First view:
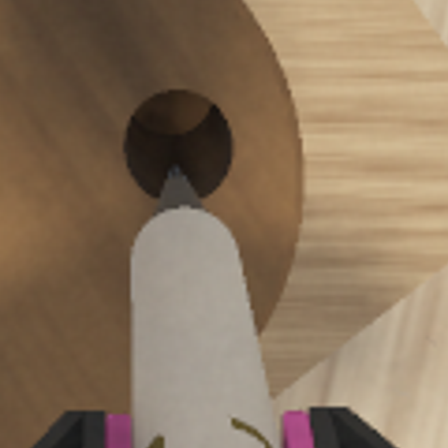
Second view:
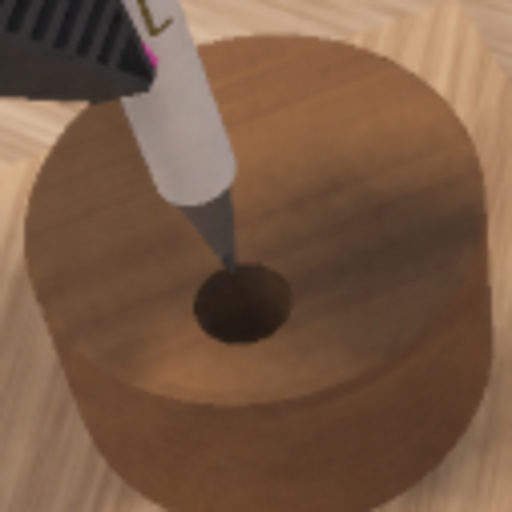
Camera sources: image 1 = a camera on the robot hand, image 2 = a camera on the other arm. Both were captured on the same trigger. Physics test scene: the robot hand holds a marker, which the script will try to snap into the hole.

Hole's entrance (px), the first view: [178, 146]
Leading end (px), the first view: [175, 170]
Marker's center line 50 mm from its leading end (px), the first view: [201, 409]
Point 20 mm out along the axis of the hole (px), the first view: [185, 194]
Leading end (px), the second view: [232, 269]
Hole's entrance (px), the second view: [243, 303]
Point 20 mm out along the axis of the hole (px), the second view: [226, 230]
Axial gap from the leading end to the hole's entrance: 8.2 mm
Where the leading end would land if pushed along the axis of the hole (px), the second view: [239, 298]
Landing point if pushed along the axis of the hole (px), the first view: [172, 152]
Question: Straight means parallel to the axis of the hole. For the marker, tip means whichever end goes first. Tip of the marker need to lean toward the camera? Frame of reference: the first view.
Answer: No
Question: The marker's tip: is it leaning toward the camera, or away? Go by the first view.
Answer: toward
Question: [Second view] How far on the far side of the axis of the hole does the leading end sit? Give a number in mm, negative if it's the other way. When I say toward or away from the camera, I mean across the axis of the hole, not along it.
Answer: 1.2
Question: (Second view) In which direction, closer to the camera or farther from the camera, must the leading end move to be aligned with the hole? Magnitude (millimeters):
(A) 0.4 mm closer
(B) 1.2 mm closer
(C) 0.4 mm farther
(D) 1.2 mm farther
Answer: B
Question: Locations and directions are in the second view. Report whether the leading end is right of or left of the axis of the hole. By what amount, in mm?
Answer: Left, 0.4 mm
